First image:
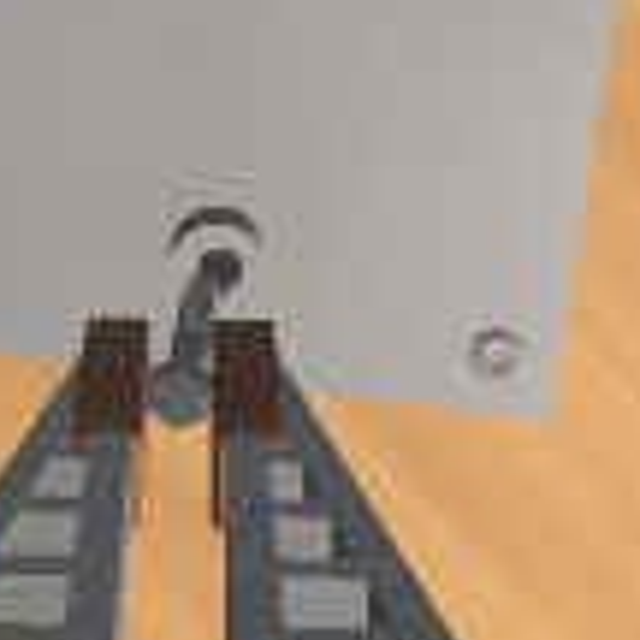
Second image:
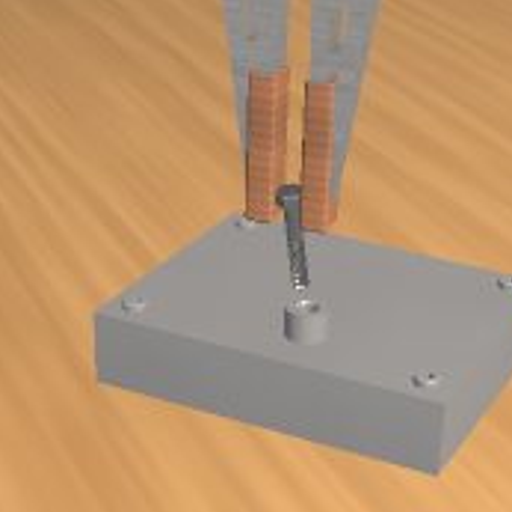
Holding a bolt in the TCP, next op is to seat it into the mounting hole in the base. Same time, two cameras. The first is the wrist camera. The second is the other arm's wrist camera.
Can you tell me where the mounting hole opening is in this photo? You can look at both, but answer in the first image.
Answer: (217, 269)
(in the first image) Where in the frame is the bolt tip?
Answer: (201, 288)
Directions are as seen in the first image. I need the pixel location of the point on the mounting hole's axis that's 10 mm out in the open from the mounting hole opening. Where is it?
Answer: (218, 307)
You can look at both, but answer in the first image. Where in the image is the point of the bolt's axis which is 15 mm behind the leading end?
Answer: (182, 378)
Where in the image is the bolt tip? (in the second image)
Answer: (300, 285)
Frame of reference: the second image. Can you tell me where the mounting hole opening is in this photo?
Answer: (307, 306)
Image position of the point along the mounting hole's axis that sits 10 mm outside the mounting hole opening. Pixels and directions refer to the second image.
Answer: (310, 253)
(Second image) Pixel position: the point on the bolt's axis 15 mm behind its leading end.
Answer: (291, 208)
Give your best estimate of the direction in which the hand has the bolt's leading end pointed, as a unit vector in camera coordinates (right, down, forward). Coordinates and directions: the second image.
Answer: [0.09, 0.74, 0.67]
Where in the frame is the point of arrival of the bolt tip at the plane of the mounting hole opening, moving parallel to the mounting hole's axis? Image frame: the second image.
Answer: (299, 306)
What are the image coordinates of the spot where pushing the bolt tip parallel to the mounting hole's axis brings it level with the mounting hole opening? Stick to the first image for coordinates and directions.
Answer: (201, 274)
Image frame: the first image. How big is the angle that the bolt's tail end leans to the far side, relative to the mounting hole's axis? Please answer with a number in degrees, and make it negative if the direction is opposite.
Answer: 9
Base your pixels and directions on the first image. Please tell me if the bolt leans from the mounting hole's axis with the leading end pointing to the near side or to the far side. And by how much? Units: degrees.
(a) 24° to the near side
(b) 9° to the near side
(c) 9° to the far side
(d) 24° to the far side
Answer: b
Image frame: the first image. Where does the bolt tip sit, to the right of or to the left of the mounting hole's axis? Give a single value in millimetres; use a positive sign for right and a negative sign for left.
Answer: -1.3
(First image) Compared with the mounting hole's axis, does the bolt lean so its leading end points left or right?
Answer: Right
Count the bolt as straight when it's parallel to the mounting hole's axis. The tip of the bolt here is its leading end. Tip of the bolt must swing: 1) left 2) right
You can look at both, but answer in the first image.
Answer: 1
